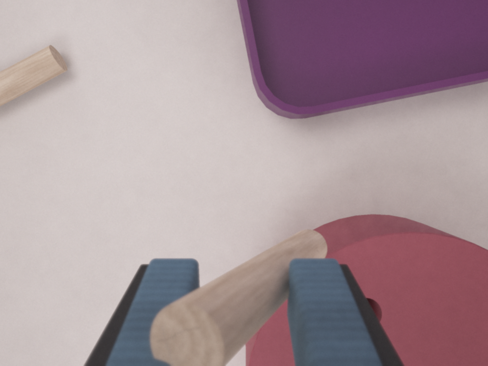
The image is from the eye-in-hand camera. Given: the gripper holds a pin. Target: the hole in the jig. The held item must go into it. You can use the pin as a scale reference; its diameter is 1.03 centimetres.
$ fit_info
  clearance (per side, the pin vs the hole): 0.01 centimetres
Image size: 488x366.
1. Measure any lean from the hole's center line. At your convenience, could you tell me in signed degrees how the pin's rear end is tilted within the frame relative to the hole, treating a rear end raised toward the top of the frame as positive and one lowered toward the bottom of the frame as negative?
+2°
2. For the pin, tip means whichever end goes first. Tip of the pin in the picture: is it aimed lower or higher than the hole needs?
lower
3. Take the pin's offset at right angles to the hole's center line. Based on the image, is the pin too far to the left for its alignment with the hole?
Yes
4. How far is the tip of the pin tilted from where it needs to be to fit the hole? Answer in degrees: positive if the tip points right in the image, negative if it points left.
+22°
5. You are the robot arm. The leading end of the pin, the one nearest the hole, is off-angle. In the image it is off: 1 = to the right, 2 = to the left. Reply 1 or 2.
1
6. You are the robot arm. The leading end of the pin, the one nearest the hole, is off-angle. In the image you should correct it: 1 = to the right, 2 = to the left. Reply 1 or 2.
2
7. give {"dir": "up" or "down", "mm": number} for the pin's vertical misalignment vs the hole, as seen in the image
{"dir": "up", "mm": 23.4}
